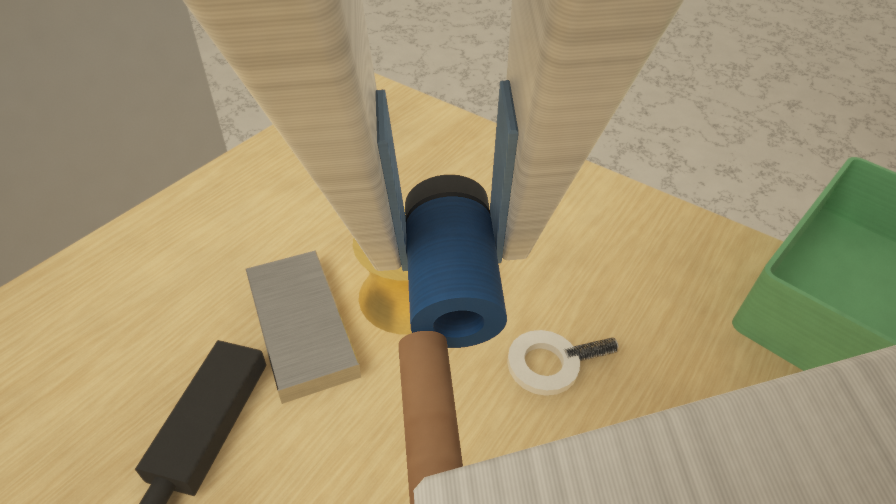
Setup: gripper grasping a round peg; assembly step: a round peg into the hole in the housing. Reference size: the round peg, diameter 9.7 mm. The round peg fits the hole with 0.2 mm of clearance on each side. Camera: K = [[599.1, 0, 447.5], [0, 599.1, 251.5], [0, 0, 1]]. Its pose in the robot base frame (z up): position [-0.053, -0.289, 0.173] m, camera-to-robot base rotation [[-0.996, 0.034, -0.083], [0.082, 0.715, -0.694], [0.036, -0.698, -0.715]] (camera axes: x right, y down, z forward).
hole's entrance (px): (458, 324)
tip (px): (422, 343)
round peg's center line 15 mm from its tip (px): (429, 415)
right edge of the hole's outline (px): (484, 322)
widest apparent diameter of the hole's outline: 51 px
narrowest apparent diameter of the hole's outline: 26 px
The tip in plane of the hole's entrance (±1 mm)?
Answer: yes
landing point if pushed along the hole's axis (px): (422, 341)
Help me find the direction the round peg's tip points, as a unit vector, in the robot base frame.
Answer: [0.04, -0.99, 0.10]
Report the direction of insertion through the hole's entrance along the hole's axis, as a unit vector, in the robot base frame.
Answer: [0.00, -0.99, 0.11]
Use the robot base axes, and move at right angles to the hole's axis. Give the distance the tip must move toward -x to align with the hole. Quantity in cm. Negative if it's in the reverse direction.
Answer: 0.70
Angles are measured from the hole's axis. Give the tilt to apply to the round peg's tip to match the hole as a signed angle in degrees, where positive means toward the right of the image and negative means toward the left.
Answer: +2°
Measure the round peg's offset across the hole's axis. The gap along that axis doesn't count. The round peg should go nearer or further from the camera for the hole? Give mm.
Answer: Nearer, 5.3 mm.
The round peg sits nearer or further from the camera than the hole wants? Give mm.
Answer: Further, 5.3 mm.
